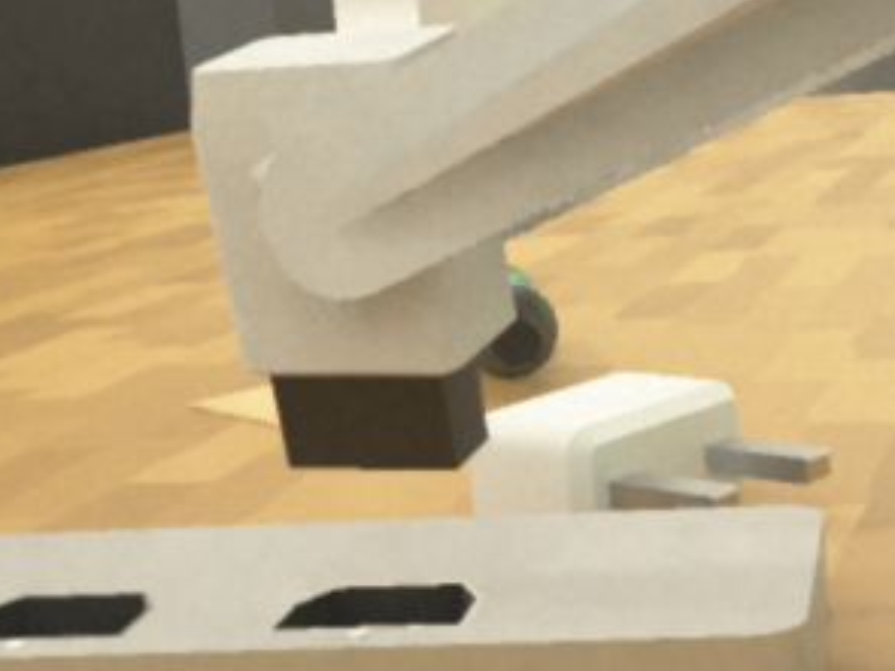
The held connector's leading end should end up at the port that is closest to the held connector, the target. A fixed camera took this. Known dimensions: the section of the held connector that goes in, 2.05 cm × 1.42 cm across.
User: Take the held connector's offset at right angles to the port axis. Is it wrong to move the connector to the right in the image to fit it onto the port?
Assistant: Yes

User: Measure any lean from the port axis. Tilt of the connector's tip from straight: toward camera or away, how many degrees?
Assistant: Away, 8°

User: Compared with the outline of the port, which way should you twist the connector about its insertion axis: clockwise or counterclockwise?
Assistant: Twist it counterclockwise.

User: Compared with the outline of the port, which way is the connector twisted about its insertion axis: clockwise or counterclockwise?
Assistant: It's twisted clockwise.

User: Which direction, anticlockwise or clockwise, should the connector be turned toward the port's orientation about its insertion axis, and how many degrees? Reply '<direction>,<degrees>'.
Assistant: anticlockwise,12

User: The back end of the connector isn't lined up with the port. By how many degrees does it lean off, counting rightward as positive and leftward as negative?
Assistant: -5°

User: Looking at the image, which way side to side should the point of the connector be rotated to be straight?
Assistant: Left
